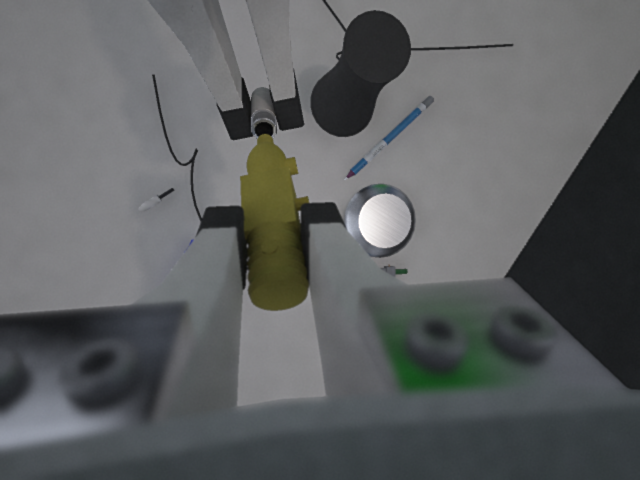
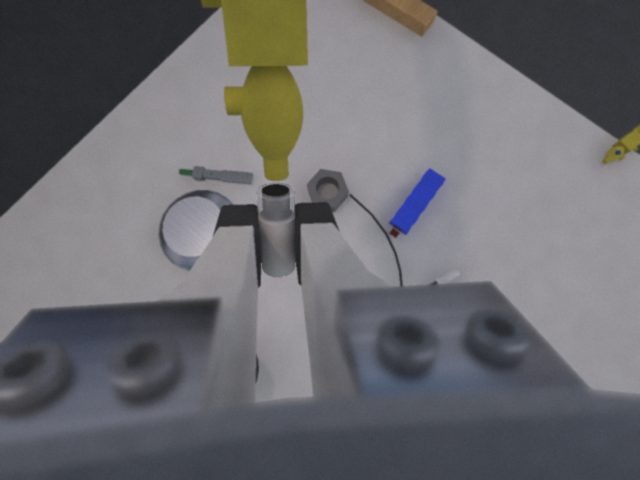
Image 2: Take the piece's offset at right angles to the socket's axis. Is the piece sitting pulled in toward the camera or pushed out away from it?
Pushed out away from the camera, 3 mm.
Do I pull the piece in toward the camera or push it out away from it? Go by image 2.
Pull it in toward the camera, 3 mm.
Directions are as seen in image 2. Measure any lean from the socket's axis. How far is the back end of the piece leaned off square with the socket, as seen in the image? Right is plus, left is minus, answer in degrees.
-2°
